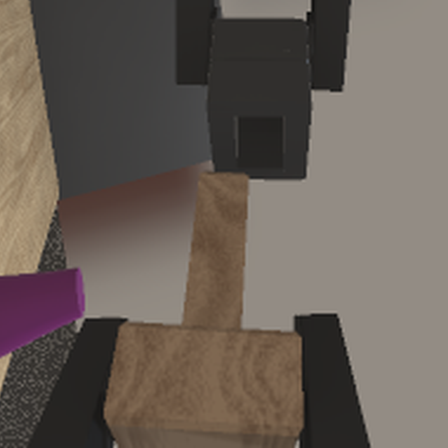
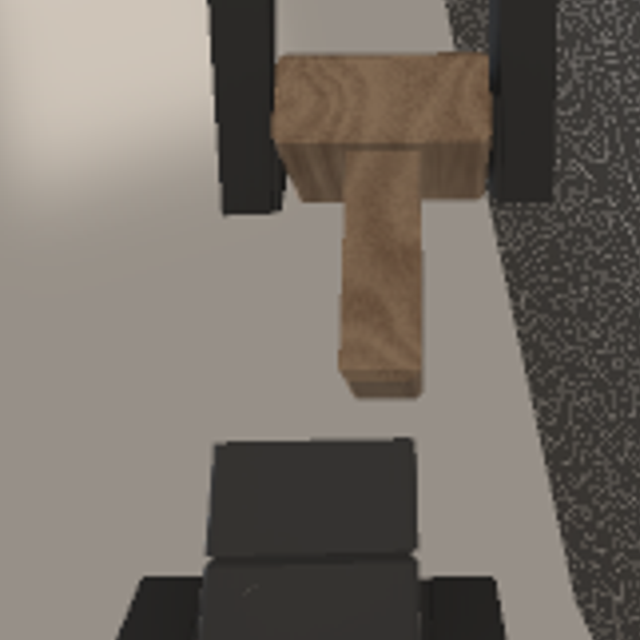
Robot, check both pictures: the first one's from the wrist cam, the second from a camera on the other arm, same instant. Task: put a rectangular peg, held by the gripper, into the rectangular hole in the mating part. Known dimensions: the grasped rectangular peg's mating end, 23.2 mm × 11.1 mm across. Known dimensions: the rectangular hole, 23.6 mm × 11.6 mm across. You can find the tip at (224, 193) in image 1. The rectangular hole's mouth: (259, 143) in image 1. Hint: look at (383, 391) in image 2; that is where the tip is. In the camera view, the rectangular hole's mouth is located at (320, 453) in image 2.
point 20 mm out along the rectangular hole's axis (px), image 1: (258, 234)
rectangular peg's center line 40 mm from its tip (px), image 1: (205, 418)
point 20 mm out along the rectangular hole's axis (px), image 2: (324, 286)
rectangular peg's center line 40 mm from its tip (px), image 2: (386, 114)
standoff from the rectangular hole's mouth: 7.9 mm
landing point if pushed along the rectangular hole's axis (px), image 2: (384, 456)
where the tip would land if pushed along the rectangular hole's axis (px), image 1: (226, 161)
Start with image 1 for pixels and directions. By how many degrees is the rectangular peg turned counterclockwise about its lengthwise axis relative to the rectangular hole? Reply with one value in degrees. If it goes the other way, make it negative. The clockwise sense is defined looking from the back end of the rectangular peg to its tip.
-3
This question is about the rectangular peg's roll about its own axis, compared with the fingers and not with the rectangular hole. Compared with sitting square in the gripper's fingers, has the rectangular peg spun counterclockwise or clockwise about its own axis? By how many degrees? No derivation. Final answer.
clockwise, 3°
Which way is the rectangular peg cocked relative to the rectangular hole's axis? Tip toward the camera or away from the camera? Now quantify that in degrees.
0°
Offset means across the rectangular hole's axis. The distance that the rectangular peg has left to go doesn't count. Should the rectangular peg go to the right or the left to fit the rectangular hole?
It should go to the right.
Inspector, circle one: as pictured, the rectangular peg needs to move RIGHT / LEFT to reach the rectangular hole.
Right
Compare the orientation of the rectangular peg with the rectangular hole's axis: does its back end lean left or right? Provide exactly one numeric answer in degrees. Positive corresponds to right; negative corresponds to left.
-1
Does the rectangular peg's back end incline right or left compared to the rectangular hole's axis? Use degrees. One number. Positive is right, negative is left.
-1
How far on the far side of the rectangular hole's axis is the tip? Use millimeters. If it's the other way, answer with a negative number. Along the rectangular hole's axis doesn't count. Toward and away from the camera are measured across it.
8.8
